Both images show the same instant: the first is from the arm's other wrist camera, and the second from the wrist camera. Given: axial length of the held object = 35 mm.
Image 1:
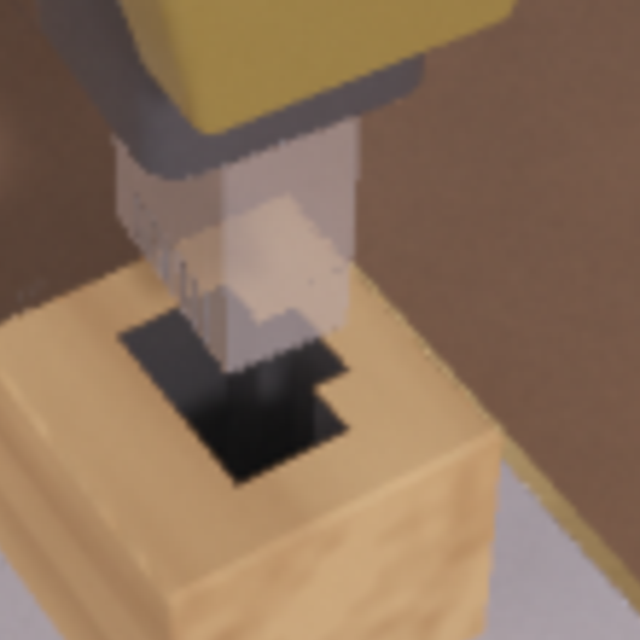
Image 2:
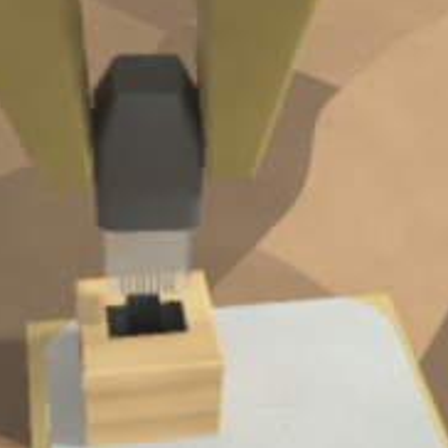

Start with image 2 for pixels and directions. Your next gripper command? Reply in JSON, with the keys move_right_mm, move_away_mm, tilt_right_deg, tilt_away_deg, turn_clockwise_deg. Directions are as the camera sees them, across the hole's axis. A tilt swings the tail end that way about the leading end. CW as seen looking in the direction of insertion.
{"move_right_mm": 0.0, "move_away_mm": 0.0, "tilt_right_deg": 0, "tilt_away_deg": 0, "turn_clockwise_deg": -4}
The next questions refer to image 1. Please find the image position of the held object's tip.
(230, 273)
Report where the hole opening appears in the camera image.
(231, 382)
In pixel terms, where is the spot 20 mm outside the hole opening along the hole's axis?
(229, 102)
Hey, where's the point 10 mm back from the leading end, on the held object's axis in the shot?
(229, 129)
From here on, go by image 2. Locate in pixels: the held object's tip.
(146, 279)
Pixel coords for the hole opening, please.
(146, 319)
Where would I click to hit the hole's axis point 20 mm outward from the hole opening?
(146, 217)
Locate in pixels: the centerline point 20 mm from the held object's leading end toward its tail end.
(146, 169)
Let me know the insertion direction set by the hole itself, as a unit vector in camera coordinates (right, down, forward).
[0.00, 0.74, 0.67]
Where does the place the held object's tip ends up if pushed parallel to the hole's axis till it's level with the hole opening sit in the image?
(146, 319)
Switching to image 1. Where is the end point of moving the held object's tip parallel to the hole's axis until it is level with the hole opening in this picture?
(231, 382)
